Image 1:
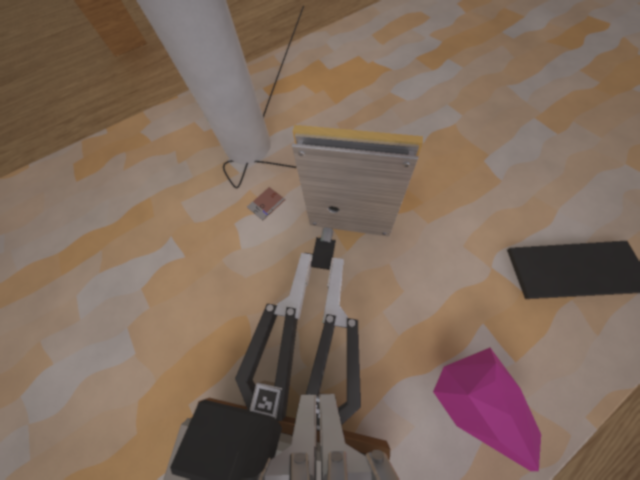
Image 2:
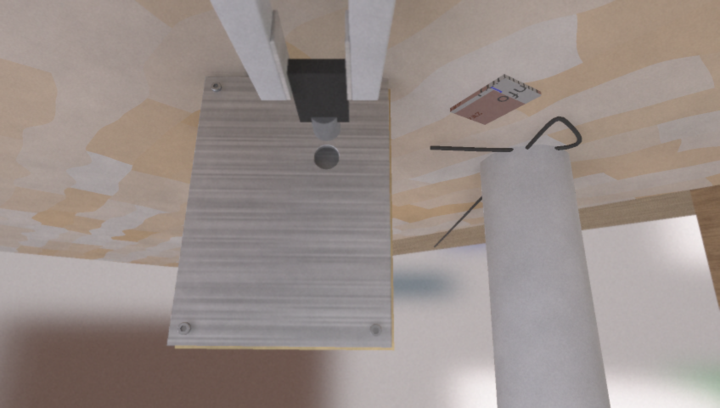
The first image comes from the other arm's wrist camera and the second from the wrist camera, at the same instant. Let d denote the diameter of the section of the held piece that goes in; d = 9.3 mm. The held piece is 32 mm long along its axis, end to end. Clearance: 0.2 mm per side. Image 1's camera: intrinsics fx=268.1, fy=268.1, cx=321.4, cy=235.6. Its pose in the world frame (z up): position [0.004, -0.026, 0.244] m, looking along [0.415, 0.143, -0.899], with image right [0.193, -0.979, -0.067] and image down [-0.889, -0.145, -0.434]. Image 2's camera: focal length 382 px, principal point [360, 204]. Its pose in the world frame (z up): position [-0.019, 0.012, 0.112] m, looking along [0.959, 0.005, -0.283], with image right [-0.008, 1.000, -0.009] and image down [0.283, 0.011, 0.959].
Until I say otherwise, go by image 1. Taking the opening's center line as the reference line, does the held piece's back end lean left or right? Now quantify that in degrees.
1 degree right
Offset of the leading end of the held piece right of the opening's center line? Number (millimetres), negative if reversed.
-1.2
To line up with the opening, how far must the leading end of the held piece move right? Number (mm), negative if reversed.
+1.2
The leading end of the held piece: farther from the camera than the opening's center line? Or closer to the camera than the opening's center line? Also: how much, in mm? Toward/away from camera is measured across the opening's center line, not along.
2.4 mm farther
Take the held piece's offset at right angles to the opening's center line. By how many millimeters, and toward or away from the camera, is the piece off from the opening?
2.4 mm away from the camera.
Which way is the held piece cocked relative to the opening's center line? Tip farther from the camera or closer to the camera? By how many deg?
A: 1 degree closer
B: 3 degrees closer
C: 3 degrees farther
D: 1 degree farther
B
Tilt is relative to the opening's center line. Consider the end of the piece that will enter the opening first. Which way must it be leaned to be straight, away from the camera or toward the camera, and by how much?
Away from the camera, 3°
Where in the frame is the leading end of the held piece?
[327, 229]
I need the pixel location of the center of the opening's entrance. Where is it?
[333, 209]
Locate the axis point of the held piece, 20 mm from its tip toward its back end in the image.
[323, 253]
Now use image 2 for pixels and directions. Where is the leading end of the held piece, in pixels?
[327, 129]
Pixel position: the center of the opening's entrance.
[326, 156]
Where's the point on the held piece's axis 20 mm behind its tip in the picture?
[321, 94]
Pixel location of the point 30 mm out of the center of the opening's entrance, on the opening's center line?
[319, 118]
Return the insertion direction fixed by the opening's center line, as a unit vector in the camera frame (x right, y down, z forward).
[-0.01, 0.28, 0.96]
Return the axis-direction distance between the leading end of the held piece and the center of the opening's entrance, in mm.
18.3
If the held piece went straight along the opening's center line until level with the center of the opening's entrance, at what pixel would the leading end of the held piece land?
[330, 151]
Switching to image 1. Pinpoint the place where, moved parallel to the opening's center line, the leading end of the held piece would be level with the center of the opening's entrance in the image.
[331, 210]
